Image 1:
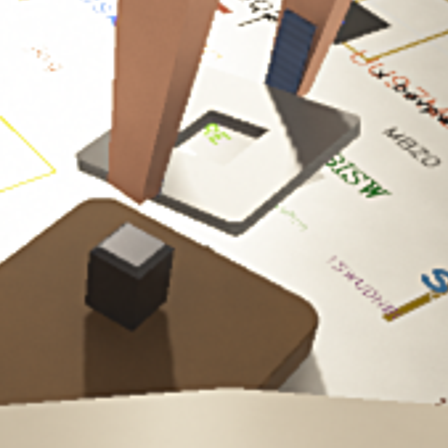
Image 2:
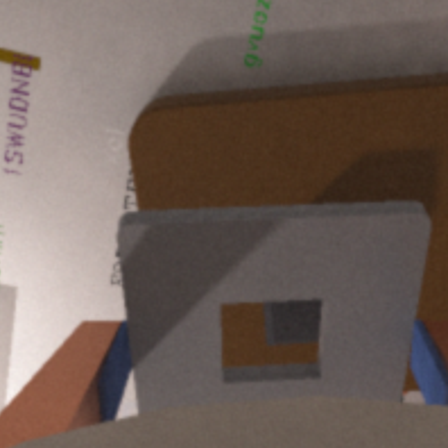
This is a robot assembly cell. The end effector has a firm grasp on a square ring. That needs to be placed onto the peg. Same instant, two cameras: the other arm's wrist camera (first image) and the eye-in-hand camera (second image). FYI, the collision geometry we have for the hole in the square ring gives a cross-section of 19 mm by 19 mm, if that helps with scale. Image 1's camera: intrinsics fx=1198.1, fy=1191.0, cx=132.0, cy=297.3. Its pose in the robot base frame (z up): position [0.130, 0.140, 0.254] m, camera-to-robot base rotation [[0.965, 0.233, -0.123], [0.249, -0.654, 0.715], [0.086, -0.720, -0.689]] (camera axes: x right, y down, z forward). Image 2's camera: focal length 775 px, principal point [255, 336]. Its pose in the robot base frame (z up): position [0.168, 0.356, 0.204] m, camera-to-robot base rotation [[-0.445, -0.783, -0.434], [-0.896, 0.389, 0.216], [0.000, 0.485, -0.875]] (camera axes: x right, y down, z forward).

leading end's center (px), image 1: [218, 151]
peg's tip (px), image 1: [132, 244]
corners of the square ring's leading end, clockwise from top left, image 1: [72, 170], [201, 78], [364, 132], [238, 240]
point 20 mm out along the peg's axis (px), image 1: [139, 188]
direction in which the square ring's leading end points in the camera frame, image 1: [0.11, 0.75, 0.65]
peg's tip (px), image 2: [299, 316]
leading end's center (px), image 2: [270, 327]
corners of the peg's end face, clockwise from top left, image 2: [270, 294], [325, 290], [326, 338], [274, 342]
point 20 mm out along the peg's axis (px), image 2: [303, 359]
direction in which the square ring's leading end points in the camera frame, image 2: [-0.09, -0.63, 0.77]
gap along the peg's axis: 37.9 mm
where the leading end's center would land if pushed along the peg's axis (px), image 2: [267, 249]
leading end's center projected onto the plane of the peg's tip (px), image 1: [199, 262]

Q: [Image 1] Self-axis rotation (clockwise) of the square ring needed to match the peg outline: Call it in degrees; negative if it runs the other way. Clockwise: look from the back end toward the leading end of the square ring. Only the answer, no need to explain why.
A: -5

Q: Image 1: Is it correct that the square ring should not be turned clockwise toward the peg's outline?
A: Yes

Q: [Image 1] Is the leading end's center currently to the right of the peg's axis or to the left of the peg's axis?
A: right

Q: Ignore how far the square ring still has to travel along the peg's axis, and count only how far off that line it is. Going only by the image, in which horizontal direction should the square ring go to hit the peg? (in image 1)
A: Leftward

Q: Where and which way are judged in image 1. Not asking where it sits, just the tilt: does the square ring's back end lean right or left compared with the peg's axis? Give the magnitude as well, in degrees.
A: left, 11°

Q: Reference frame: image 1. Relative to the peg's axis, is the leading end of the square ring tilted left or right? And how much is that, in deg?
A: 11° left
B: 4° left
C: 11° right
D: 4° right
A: C

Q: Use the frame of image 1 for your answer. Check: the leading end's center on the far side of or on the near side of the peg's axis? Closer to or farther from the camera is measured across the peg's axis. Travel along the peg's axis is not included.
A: near side

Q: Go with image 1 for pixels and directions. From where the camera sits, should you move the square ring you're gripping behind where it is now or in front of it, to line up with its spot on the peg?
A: Behind

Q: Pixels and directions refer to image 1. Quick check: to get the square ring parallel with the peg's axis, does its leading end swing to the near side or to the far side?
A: far side

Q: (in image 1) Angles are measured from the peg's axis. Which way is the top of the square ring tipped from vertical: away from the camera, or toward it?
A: away
